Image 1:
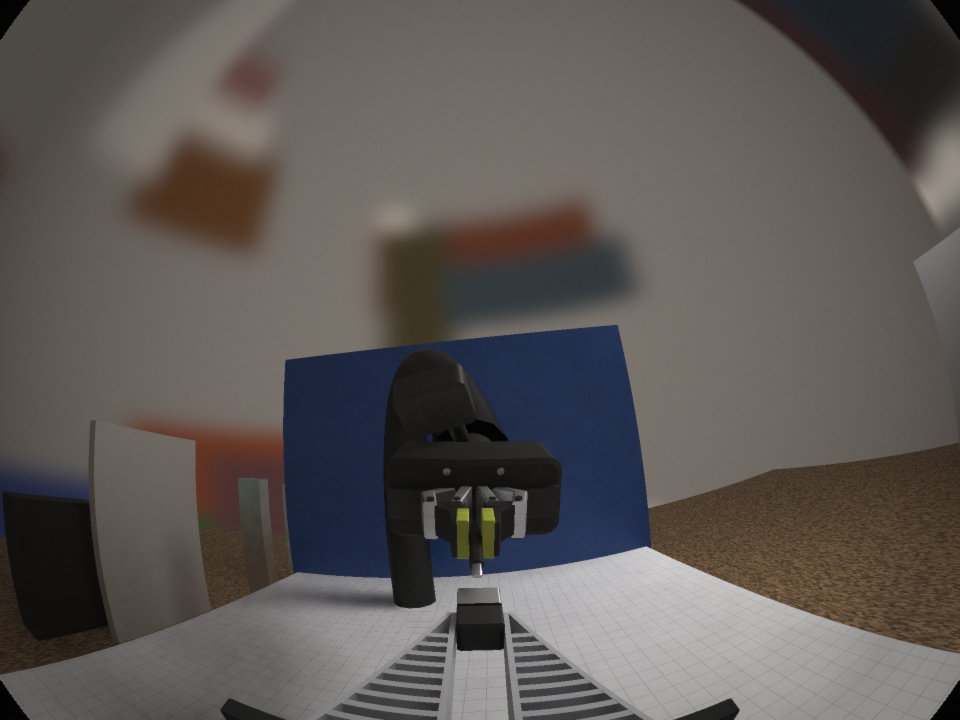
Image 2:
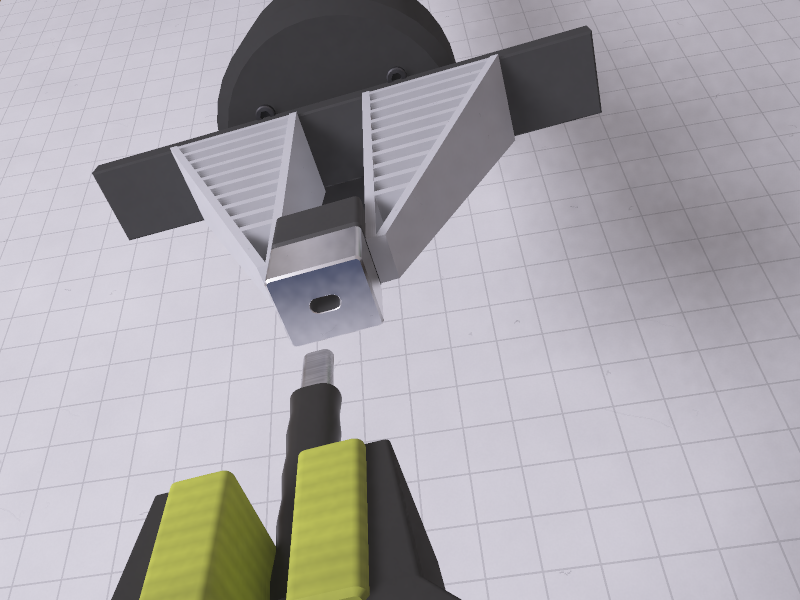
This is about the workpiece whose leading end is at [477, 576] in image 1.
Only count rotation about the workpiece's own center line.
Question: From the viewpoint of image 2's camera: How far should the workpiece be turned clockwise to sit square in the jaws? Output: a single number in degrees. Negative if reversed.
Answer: 0.0
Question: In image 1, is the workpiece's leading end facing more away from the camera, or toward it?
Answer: toward
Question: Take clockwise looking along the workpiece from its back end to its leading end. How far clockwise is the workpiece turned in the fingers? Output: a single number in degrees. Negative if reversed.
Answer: 0.0
